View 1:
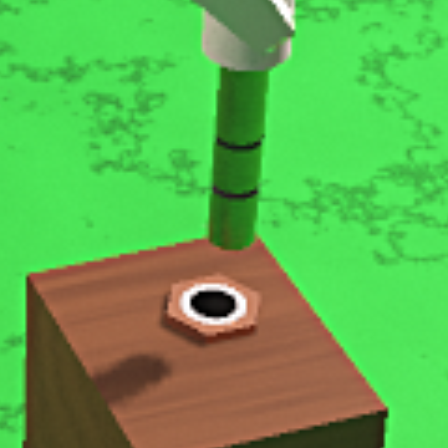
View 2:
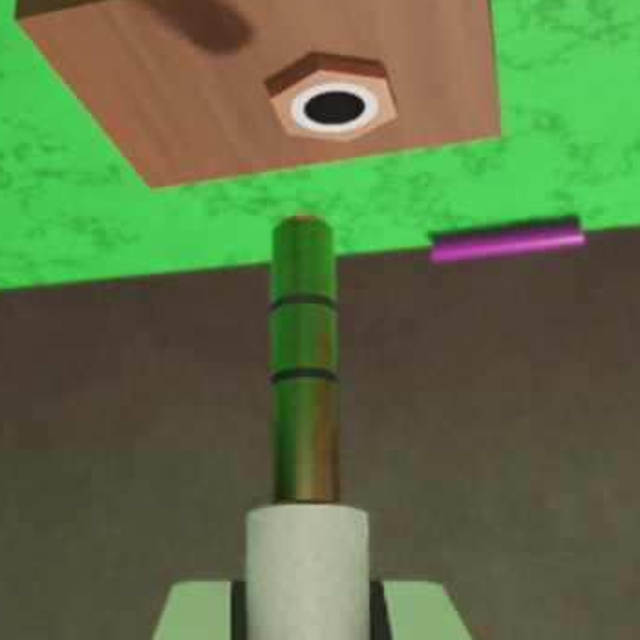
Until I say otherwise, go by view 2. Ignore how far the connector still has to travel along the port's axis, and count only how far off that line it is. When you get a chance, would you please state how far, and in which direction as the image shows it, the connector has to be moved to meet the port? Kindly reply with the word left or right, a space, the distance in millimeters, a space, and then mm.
right 4 mm
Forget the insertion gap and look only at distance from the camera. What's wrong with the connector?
Too far from the camera.
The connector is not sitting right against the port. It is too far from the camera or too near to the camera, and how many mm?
Too far from the camera, by 1 mm.
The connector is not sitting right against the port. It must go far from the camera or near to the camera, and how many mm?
Near to the camera, by 1 mm.
